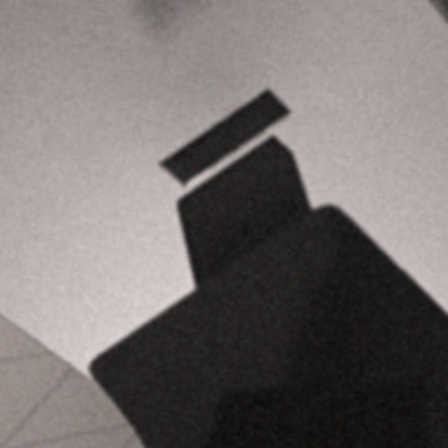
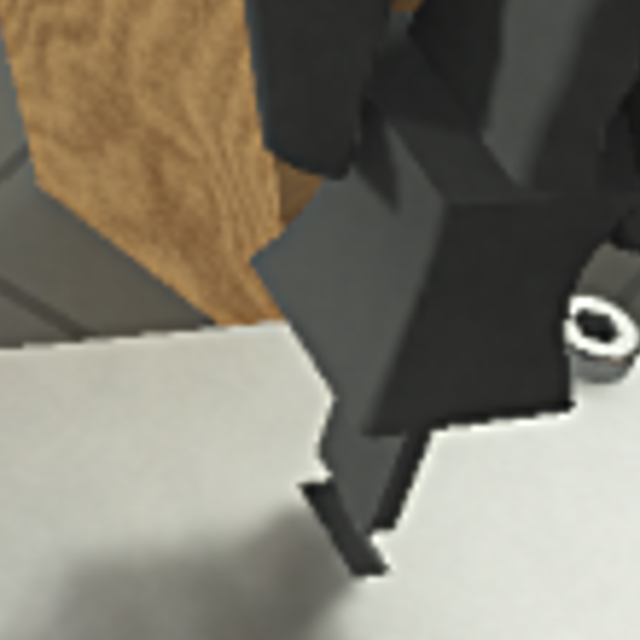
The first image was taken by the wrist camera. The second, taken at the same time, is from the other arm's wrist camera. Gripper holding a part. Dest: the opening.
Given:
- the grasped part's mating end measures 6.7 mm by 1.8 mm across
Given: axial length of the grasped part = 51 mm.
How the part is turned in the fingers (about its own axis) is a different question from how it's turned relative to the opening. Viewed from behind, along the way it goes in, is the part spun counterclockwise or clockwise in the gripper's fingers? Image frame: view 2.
counterclockwise

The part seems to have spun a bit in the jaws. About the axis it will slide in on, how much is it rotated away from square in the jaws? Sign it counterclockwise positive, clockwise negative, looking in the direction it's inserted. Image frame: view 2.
26°

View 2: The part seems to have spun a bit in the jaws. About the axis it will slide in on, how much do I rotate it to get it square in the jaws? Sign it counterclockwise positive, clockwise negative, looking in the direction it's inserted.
-26°
